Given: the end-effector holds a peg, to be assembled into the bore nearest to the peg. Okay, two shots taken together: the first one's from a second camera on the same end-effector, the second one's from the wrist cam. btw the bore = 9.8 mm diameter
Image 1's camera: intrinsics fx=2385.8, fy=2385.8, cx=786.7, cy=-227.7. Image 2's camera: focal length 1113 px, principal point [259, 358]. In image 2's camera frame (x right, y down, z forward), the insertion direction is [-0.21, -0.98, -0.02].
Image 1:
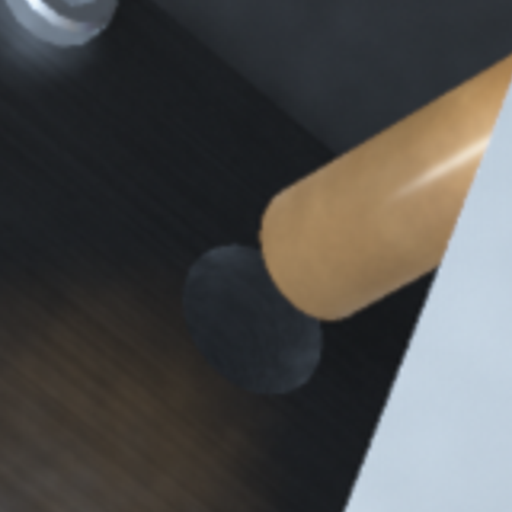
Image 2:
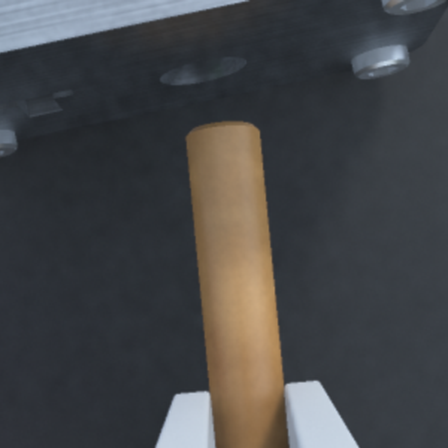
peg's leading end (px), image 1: [310, 256]
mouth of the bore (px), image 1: [253, 318]
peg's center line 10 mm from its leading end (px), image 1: [424, 191]
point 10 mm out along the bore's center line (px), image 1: [350, 239]
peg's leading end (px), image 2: [222, 129]
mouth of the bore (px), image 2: [203, 71]
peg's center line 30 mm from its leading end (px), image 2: [247, 397]
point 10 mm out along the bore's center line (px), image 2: [222, 159]
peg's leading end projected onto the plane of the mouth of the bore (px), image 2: [209, 70]
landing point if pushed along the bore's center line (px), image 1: [246, 308]

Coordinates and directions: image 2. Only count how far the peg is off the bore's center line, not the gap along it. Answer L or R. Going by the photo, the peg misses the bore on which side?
R

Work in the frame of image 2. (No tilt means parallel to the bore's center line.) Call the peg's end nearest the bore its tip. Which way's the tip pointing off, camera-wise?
Away from the camera.

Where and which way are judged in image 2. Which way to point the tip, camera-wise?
Toward the camera.

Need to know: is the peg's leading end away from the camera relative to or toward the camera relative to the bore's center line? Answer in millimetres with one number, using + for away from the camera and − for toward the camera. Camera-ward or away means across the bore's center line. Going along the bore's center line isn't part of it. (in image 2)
0.3

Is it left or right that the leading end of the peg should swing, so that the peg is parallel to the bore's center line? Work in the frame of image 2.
left

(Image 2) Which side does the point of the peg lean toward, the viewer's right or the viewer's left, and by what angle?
The viewer's right, 7°
